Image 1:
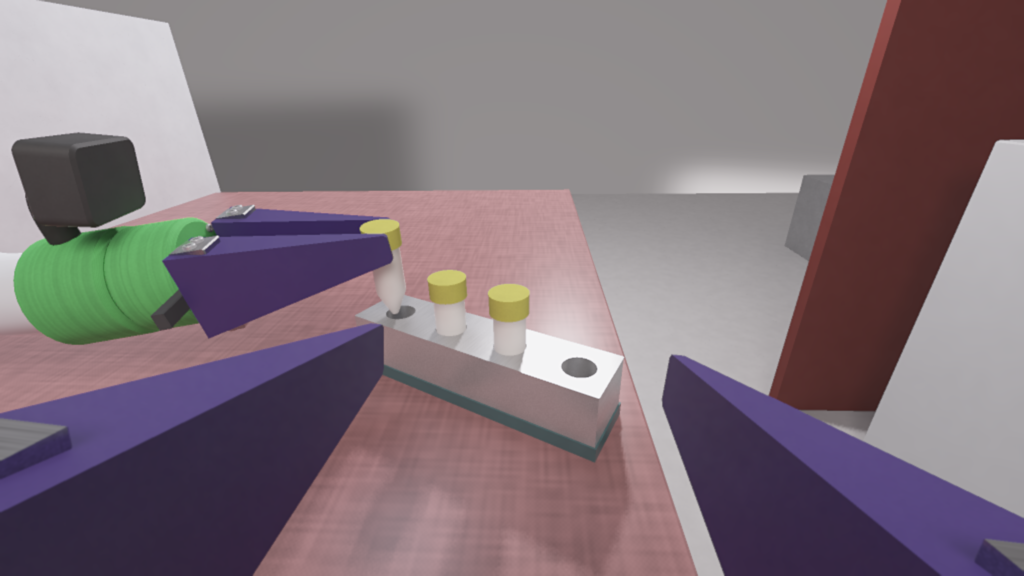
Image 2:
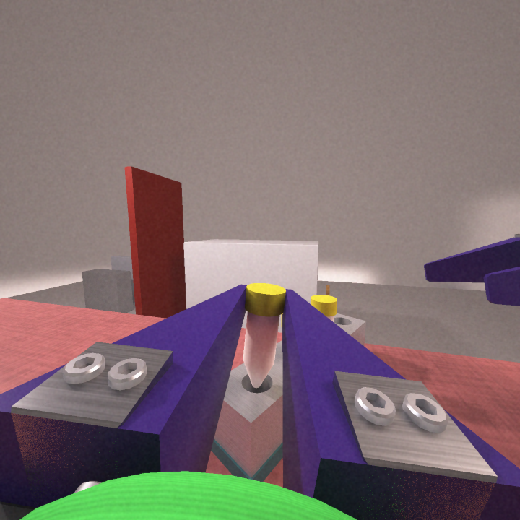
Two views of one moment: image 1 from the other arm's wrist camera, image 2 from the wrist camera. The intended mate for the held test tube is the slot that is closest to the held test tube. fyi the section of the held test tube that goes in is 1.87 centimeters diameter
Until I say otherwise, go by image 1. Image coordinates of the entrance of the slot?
[400, 312]

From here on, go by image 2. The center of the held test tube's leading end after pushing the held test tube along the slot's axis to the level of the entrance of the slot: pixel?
[256, 385]

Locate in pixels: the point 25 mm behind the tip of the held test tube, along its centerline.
[260, 347]

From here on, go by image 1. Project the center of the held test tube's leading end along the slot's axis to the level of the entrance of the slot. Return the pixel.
[395, 312]

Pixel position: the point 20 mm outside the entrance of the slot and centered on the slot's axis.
[396, 284]

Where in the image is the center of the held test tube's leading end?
[395, 311]

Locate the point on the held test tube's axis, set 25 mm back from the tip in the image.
[389, 279]

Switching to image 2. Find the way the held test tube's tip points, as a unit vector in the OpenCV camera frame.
[-0.10, 0.98, 0.15]

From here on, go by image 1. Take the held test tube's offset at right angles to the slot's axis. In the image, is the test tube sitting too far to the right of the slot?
No

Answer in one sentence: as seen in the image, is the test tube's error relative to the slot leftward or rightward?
Its error is leftward.

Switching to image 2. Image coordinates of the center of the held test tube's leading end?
[256, 385]

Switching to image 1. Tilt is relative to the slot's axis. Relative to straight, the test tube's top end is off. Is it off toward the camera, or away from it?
toward

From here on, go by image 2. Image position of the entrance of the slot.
[257, 381]

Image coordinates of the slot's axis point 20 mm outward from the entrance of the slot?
[257, 351]

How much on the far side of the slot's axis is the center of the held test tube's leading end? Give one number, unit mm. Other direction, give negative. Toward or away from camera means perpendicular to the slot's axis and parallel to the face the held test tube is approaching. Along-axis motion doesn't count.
-4

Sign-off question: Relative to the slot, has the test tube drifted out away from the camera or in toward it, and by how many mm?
In toward the camera, 4 mm
